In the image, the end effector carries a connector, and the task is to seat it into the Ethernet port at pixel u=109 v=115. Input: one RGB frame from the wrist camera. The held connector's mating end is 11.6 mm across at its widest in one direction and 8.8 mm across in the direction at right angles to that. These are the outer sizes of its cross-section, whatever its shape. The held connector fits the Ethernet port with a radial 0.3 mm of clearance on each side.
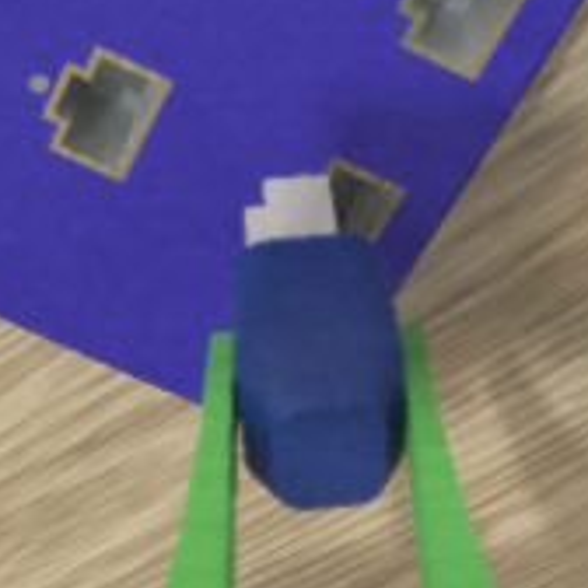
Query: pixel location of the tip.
[297, 222]

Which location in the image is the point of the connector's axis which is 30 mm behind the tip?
[323, 414]

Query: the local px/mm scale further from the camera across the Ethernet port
8.0

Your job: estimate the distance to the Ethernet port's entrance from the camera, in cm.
15.1 cm

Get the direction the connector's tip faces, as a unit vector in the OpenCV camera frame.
[-0.08, -0.48, 0.87]

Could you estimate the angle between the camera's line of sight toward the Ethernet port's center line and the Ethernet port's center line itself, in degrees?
28 degrees

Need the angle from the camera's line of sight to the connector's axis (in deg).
35 degrees

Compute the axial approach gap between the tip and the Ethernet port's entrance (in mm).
10 mm

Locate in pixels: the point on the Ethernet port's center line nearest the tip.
[94, 156]

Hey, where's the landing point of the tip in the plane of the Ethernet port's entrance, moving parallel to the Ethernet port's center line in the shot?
[301, 177]

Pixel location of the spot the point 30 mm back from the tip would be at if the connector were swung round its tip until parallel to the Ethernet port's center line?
[283, 398]

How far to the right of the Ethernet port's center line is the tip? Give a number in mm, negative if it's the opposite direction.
+22

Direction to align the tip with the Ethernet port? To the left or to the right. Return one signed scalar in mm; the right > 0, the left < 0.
-22

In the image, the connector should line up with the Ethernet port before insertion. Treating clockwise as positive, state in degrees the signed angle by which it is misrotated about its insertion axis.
-29°

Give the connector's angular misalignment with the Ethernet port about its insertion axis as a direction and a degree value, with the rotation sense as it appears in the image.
anticlockwise 29 deg

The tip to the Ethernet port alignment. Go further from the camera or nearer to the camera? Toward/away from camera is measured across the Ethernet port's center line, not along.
nearer

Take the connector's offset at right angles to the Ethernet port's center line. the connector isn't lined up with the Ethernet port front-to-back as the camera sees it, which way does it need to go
forward, toward the camera

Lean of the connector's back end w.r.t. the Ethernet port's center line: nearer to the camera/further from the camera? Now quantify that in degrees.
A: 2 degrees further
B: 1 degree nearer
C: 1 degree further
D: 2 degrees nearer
A
